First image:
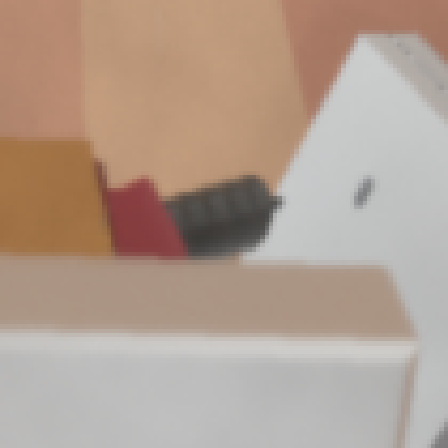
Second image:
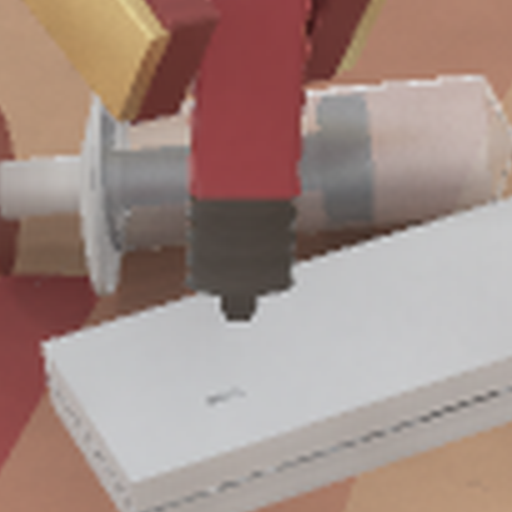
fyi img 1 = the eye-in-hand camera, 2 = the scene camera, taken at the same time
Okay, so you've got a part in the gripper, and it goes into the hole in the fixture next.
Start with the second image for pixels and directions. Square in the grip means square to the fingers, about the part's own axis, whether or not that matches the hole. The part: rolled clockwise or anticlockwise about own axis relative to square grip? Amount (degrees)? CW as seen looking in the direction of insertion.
Can't tell exactly from this view: probably between 39° clockwise and 7° clockwise. A closer look or another angle would help.
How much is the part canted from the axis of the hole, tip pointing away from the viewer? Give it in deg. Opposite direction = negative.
-4
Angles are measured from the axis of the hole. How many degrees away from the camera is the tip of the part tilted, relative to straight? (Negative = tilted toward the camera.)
-4°
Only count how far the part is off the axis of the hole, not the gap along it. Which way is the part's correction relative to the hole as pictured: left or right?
Left
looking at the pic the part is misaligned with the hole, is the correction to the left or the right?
to the left
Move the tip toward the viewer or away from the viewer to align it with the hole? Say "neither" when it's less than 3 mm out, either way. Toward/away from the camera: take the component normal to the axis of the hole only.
neither
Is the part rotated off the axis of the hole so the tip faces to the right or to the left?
left
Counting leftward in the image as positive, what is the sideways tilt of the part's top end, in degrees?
-9°
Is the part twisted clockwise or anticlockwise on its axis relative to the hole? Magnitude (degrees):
Unclear from this view: probably between 41° clockwise and 8° clockwise. I'd look again from closer, or from another side.
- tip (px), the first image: [278, 205]
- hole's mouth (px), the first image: [363, 192]
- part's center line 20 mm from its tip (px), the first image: [140, 243]
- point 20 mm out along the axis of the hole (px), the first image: [239, 203]
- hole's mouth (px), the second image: [224, 396]
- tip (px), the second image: [238, 319]
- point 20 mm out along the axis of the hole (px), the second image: [203, 259]
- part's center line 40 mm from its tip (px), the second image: [251, 17]
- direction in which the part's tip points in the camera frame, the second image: [-0.11, 0.94, 0.31]
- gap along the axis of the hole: 11.3 mm
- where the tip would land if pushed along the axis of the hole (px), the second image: [249, 396]
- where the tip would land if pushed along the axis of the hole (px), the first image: [346, 198]
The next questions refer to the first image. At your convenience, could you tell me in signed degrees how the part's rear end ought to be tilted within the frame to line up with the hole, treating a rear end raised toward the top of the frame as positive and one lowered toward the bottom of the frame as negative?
+8°
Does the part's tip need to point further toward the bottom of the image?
Yes
